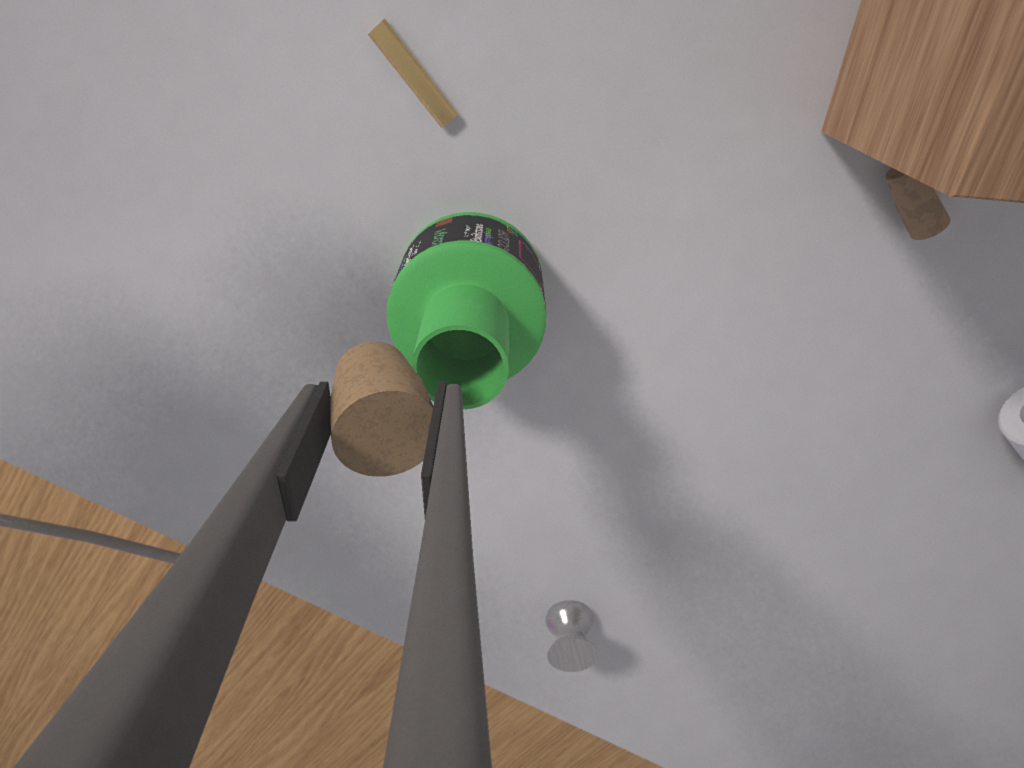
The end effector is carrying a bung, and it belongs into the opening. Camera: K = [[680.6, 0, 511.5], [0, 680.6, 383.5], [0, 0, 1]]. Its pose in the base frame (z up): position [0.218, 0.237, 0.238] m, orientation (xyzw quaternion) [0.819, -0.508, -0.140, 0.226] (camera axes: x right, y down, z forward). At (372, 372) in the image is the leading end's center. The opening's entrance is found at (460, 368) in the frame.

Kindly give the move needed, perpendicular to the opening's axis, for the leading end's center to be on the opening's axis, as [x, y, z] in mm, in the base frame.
[6.3, -22.9, 0.0]

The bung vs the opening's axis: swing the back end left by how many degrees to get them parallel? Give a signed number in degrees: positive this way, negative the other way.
17.2

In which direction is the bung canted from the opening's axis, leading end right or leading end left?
left

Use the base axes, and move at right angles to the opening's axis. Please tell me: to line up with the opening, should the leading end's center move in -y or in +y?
-y

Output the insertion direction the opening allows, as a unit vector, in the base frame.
[0.00, 0.00, -1.00]

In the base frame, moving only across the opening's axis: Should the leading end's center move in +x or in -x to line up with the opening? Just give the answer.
+x

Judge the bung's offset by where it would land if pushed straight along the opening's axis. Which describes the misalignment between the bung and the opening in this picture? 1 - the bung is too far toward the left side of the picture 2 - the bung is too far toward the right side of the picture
1

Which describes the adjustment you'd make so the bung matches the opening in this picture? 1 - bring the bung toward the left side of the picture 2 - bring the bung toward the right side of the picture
2

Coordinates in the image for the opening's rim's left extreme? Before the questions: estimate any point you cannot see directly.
(417, 358)

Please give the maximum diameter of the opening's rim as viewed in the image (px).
87

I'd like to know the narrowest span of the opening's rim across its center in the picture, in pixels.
75

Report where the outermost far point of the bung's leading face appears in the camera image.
(366, 401)

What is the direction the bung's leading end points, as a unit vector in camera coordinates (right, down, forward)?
[-0.29, -0.55, 0.78]

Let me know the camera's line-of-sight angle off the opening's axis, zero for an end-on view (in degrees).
29.9

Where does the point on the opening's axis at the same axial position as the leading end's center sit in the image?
(457, 386)

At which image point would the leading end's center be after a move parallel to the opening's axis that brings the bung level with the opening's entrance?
(378, 355)
